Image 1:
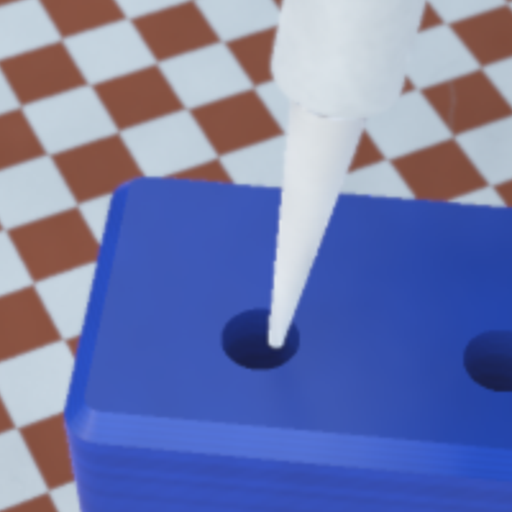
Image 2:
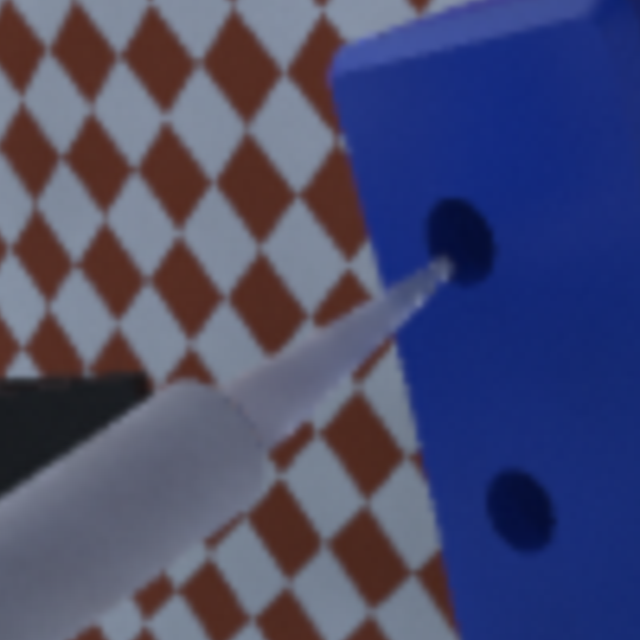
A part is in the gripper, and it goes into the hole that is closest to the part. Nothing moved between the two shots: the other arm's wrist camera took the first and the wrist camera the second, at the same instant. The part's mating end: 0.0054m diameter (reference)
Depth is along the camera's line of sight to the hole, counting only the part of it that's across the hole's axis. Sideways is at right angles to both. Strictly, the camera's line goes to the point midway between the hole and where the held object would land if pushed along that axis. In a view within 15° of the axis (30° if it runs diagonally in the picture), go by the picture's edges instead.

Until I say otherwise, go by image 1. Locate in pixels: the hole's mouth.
x=260, y=338
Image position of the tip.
x=275, y=341
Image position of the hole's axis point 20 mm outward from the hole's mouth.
x=259, y=145
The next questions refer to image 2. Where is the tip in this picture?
x=445, y=266
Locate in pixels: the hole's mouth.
x=459, y=242
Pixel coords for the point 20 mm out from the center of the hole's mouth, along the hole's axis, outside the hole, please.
x=244, y=338
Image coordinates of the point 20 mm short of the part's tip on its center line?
x=260, y=407
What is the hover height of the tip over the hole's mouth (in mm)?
1
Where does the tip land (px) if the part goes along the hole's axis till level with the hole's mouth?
x=454, y=261
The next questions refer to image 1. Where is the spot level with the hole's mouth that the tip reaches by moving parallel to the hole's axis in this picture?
x=275, y=349
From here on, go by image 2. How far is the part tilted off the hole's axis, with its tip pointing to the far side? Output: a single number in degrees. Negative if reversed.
3
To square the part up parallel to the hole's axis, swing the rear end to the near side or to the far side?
Far side
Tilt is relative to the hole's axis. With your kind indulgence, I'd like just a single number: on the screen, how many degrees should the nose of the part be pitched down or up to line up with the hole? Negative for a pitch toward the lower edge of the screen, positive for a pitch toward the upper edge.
-9°
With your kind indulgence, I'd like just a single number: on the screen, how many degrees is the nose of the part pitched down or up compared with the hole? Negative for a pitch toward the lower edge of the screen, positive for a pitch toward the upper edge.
+9°
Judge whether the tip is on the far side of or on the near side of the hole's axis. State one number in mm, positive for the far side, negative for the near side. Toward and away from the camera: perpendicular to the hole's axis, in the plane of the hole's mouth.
1
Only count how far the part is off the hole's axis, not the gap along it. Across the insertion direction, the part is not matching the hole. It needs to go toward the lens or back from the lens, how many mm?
Toward the lens, 1 mm.
